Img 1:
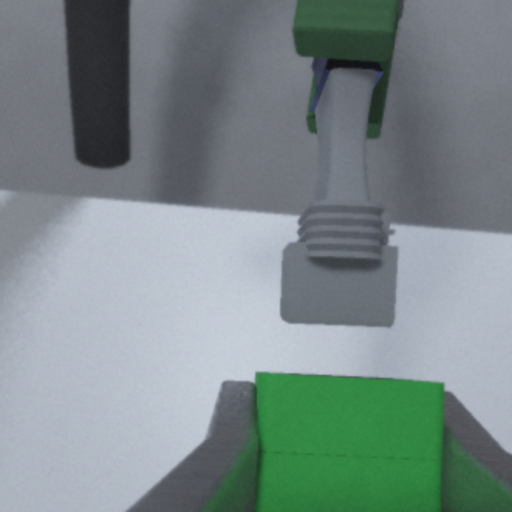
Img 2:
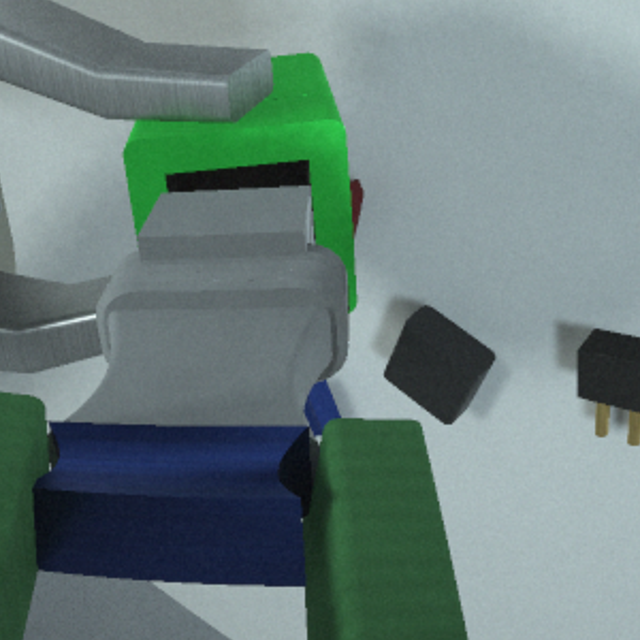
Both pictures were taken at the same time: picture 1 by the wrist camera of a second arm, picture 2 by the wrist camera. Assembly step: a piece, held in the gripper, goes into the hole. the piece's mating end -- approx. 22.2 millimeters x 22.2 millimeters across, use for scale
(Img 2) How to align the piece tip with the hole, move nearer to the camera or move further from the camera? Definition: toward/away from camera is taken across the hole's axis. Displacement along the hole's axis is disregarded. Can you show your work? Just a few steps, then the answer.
Img 2: tip at [242, 253], hole at [244, 232]
Img 1: tip at [332, 323], hole at [338, 376]
Let g be the gap along the axis, d the offset away from img 2's camera, and s the offset to the right in img 2
s ≈ -0.2 mm
In img 2 it looks 3.3 mm out along the axis: 0.42 g + 0.91 d = 3.3
In img 1 it looks 11.8 mm out along the axis: 1.0 g + 0.01 s = 11.8
Solving: g = 11.8 mm, d = -1.8 mm
Answer: further
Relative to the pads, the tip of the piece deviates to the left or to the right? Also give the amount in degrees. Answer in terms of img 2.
right, 8°
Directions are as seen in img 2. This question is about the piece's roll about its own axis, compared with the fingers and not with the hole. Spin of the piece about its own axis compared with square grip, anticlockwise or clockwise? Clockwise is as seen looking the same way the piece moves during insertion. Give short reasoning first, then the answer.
Across its tip, its midline runs from [175, 255] to [311, 250]
Square in the fingers, that would run from [175, 244] to [311, 262]
So it's rolled about 11° anticlockwise
Answer: anticlockwise
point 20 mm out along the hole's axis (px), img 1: [342, 287]
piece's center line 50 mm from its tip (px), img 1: [342, 96]
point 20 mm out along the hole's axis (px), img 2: [243, 290]
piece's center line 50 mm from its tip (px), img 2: [181, 466]
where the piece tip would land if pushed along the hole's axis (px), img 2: [243, 221]
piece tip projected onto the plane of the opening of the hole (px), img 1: [329, 375]
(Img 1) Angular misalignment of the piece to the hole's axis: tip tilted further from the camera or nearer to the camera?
further
